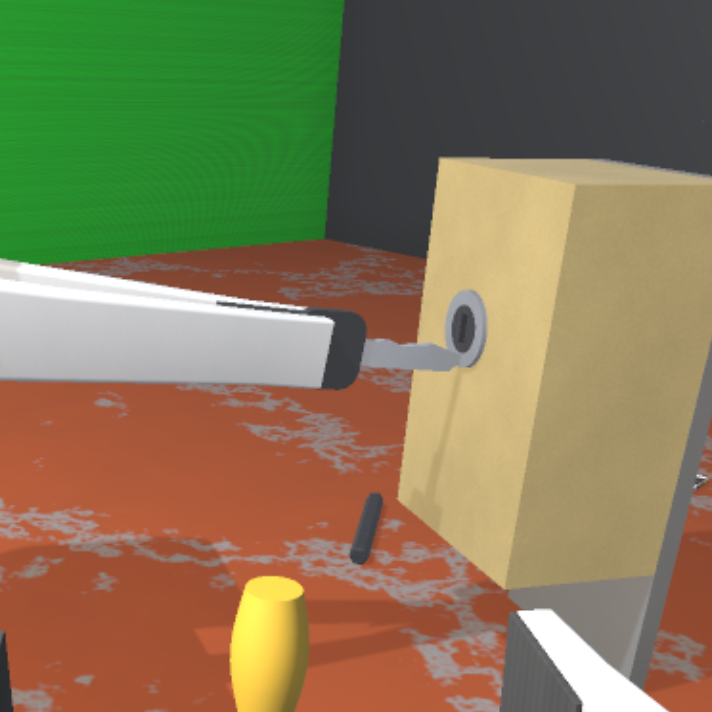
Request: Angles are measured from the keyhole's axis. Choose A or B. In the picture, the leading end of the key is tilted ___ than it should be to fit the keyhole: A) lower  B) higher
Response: A
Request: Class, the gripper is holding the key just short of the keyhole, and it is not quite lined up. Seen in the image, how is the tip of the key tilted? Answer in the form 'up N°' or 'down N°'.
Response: down 5°
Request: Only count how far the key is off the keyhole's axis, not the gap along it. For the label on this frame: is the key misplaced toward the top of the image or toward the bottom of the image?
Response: Bottom
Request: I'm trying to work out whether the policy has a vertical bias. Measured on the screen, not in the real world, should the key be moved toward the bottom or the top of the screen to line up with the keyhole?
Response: Top
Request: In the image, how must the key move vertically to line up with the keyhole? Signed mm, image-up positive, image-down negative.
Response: +8 mm
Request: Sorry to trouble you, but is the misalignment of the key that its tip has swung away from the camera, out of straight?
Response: Yes
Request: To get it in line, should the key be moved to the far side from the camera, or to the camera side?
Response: To the camera side, 2 mm.
